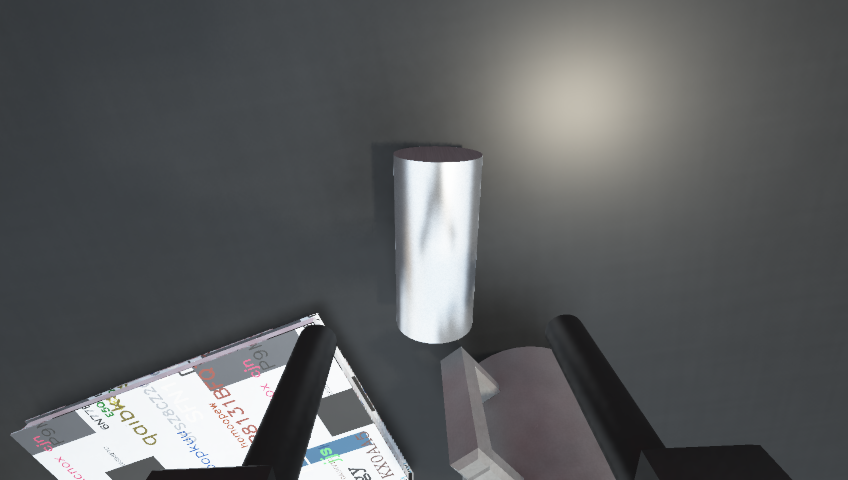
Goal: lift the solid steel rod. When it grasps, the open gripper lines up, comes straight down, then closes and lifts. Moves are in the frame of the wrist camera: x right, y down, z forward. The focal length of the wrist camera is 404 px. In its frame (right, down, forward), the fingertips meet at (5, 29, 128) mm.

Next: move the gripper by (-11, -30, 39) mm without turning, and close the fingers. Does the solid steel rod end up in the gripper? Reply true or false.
true
